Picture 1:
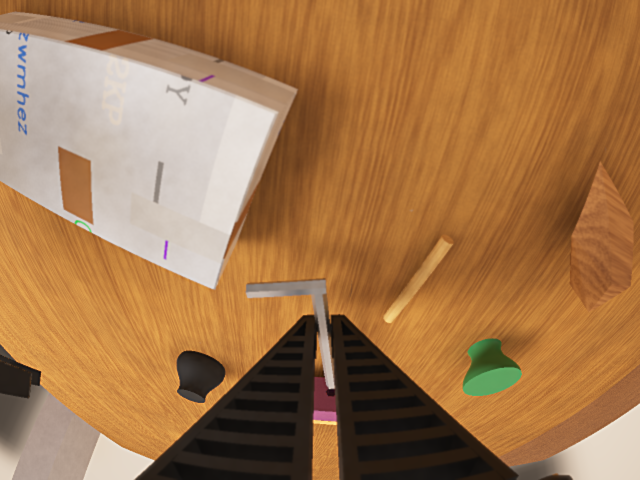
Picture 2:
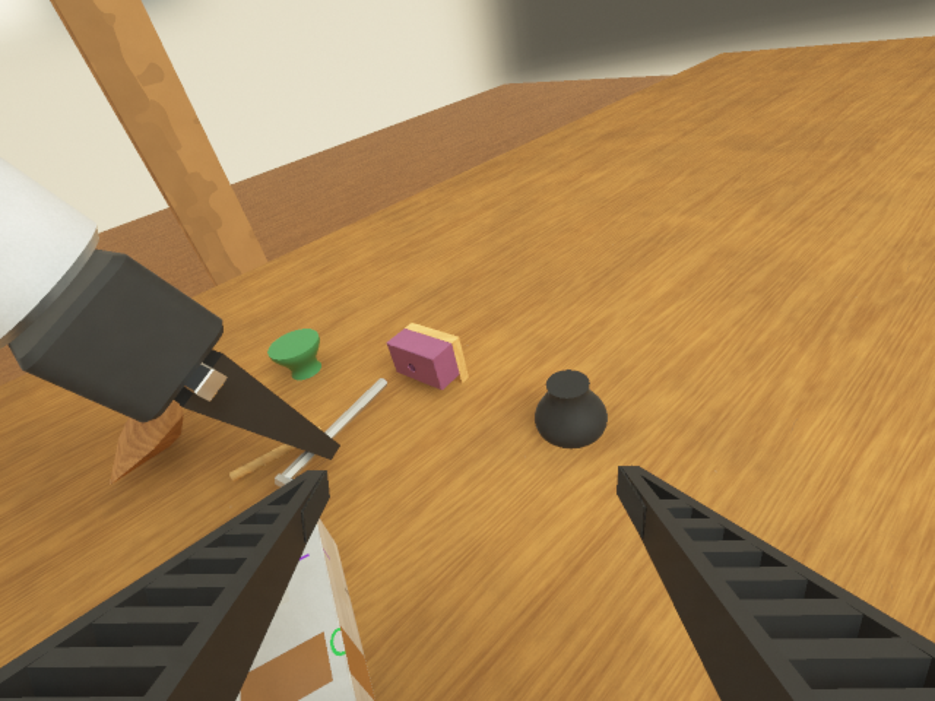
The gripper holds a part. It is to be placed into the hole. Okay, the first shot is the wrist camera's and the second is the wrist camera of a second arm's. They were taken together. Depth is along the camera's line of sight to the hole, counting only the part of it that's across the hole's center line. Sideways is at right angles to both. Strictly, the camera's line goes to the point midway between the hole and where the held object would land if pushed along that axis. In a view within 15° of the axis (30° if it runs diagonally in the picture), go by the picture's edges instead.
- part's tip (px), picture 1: (331,384)
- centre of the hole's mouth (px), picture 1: (331,391)
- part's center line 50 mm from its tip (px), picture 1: (324,330)
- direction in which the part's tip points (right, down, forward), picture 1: [0.09, 0.81, 0.58]
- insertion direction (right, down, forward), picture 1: [0.04, 0.79, 0.62]
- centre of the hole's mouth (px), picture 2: (411,367)
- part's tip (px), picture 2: (384,381)
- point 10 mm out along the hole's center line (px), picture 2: (400,377)
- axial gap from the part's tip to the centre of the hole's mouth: 20.8 mm
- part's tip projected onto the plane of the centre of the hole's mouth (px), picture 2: (408,361)
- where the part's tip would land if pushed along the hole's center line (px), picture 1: (332,399)
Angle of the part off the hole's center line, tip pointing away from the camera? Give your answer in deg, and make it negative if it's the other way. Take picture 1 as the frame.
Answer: -3
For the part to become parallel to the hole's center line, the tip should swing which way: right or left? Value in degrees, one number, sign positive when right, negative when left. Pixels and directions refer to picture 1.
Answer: -3
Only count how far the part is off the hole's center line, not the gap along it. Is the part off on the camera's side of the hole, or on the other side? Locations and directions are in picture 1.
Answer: the camera's side
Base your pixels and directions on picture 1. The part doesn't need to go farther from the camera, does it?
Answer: Yes, it does.
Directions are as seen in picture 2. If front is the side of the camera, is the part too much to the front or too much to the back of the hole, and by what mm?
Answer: Too much to the front, 2.5 mm.
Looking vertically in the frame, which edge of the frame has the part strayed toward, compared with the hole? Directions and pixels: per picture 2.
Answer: The top edge
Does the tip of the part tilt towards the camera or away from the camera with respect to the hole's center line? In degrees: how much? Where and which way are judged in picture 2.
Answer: away, 1°
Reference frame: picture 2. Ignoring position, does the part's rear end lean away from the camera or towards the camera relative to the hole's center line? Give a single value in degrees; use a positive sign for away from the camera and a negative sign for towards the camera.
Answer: -1
